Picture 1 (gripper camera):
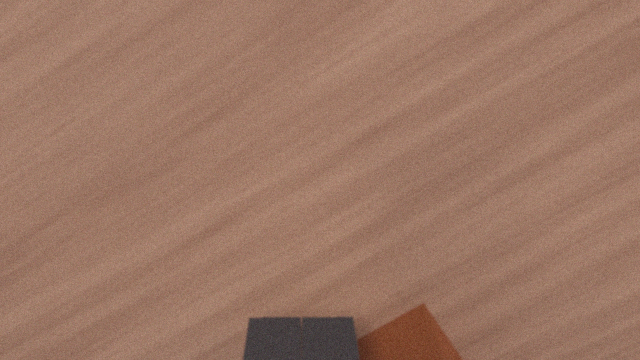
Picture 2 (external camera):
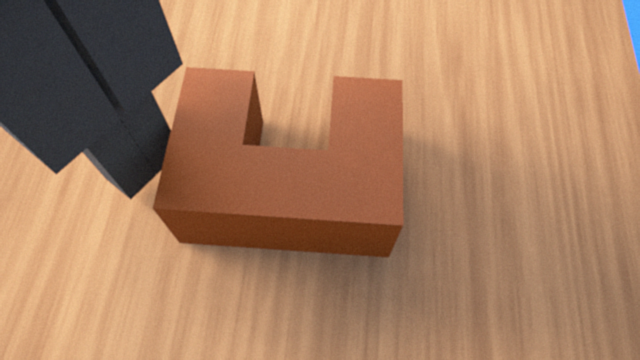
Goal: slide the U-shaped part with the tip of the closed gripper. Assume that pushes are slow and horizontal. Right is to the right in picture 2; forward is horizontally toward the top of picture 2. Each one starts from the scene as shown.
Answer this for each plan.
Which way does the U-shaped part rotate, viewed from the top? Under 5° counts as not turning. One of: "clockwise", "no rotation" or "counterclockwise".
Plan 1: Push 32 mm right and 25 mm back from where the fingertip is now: counterclockwise
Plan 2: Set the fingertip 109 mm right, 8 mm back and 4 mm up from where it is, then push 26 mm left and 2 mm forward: no rotation
